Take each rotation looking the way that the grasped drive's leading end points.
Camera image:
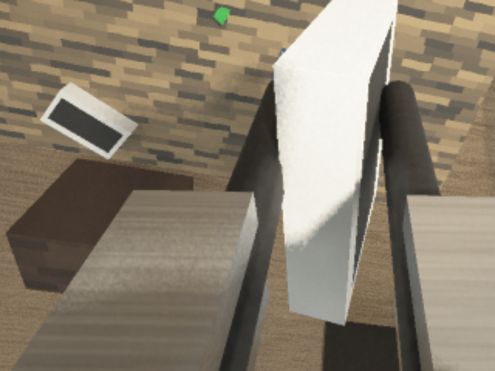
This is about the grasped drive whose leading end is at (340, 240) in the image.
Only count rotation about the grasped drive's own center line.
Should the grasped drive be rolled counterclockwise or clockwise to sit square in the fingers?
counterclockwise
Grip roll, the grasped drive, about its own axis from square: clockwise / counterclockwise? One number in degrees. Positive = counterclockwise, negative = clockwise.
-12
